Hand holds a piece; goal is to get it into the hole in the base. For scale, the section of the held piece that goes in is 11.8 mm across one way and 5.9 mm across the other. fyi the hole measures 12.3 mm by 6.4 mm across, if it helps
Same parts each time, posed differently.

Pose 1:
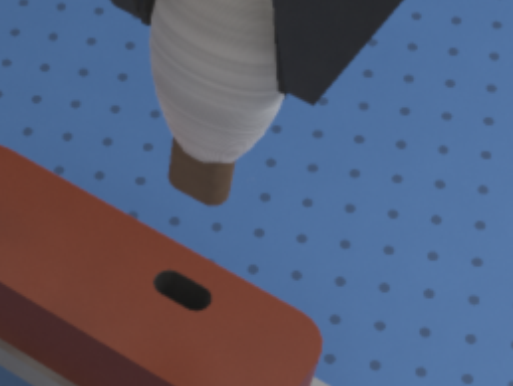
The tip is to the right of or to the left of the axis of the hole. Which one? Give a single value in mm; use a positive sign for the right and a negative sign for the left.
0.0

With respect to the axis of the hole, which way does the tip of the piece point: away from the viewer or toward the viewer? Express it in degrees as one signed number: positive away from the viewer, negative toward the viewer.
0
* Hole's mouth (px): [182, 290]
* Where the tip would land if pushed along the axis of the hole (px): [182, 290]
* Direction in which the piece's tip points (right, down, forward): [-0.04, 0.51, 0.86]

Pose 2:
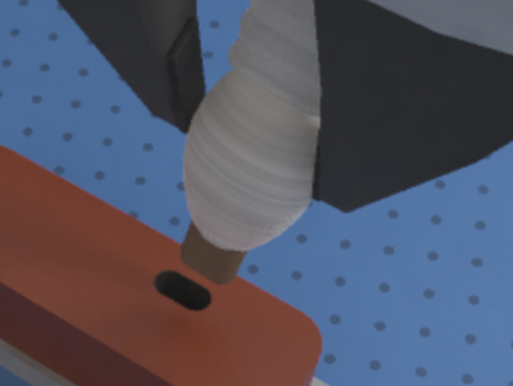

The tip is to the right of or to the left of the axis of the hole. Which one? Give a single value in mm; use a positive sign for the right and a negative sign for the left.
3.9

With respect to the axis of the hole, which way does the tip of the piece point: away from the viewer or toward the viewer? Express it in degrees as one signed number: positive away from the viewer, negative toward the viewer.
1
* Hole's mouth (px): [182, 290]
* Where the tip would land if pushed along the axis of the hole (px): [200, 300]
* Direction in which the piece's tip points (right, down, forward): [-0.18, 0.47, 0.87]

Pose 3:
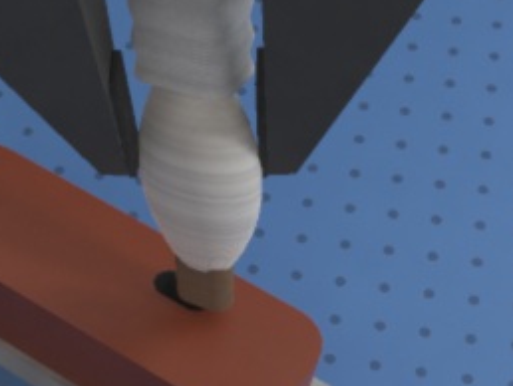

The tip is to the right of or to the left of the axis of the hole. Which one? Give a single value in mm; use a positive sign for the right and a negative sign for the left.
4.7

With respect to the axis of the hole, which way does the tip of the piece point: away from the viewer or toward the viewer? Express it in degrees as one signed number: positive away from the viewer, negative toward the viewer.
-8
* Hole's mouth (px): [182, 290]
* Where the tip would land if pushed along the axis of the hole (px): [204, 304]
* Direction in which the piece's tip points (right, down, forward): [0.10, 0.65, 0.76]

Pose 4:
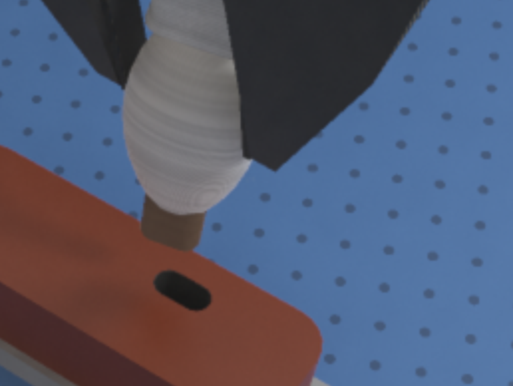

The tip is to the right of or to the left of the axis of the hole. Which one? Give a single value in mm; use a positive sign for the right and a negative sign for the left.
-3.9

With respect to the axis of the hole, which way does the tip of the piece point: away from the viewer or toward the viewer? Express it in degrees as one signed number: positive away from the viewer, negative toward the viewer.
0
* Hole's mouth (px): [182, 290]
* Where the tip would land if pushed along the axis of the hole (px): [164, 278]
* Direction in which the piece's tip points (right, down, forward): [-0.08, 0.50, 0.86]

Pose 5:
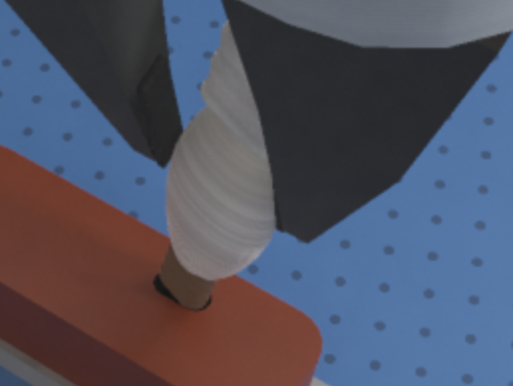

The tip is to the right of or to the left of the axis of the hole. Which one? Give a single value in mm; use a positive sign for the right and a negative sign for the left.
0.0

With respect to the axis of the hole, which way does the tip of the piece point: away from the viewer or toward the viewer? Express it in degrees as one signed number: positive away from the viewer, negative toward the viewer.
2
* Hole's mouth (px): [182, 290]
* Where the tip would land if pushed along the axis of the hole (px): [182, 290]
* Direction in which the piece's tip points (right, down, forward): [-0.19, 0.45, 0.87]

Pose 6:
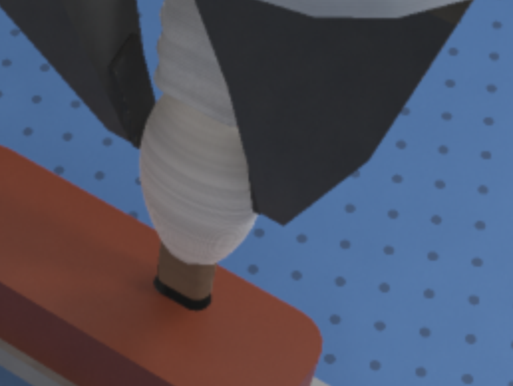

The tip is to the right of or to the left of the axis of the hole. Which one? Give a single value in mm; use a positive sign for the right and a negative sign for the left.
0.0

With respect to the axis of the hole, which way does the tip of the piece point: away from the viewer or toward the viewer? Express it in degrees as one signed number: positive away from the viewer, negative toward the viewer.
0
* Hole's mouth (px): [182, 290]
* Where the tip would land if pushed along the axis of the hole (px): [182, 290]
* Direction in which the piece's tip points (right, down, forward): [-0.05, 0.51, 0.86]

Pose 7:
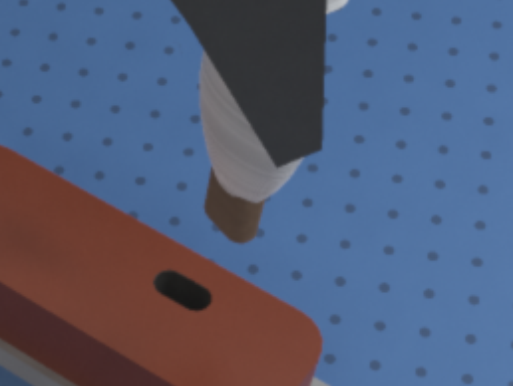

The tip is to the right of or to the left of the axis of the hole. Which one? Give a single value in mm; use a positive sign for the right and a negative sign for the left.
6.5

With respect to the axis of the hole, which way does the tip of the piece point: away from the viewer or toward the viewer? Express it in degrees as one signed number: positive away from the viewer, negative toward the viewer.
-2
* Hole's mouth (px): [182, 290]
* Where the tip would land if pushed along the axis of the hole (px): [212, 310]
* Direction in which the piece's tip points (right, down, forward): [-0.07, 0.54, 0.84]

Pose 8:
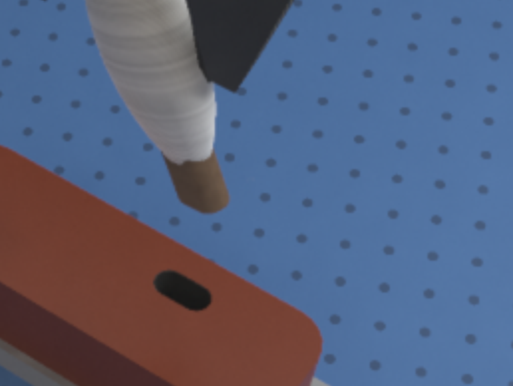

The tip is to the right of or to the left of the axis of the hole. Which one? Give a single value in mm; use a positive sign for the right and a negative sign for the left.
1.4

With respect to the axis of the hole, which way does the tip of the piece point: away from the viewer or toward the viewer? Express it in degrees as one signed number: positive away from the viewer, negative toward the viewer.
-14
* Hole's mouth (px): [182, 290]
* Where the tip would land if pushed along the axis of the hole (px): [187, 305]
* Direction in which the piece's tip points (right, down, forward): [0.34, 0.70, 0.63]
